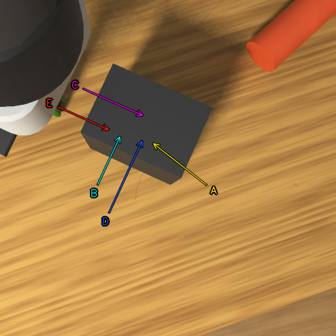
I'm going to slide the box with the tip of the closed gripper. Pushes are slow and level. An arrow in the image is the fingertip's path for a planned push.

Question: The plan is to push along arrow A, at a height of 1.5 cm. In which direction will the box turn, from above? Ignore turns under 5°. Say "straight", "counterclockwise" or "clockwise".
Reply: straight
